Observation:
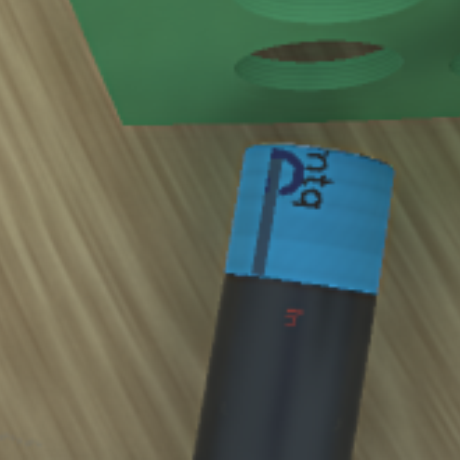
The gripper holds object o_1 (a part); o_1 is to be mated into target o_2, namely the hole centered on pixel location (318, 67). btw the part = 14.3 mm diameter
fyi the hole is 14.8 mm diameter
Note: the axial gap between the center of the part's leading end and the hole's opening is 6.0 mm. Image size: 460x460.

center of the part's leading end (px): x=320, y=158
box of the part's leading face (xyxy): [246, 141, 395, 172]
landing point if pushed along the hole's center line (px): x=317, y=98
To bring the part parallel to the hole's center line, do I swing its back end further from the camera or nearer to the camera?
nearer
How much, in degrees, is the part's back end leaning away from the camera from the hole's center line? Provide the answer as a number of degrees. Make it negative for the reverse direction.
3
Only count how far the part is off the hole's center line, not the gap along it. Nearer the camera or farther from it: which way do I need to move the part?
Nearer the camera.
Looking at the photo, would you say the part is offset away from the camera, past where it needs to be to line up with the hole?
Yes
